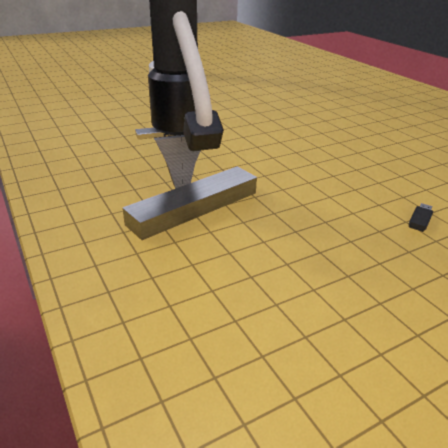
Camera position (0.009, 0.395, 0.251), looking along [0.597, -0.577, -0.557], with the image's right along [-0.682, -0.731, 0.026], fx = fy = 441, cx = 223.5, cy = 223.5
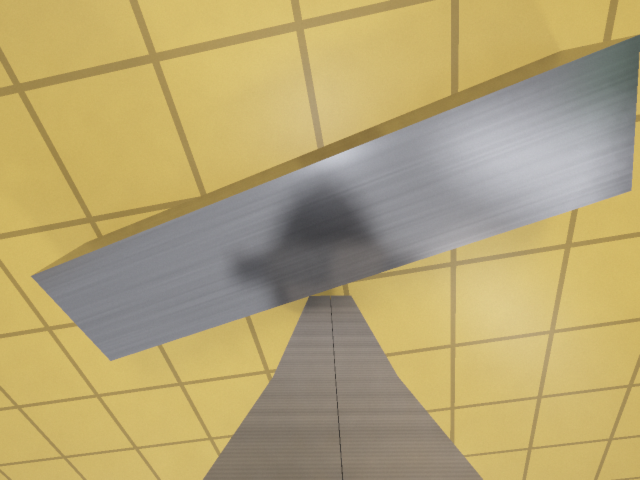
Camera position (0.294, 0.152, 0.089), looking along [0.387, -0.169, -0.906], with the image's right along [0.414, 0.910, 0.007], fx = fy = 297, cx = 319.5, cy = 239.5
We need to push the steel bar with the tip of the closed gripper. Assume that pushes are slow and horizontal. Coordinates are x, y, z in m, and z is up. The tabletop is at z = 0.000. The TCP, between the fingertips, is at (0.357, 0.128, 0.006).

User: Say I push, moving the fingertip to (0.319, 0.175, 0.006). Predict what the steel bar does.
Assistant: It slides, and turns counterclockwise by about 20° (seen from above).

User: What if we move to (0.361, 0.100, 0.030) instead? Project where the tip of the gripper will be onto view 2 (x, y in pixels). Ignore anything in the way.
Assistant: (252, 407)
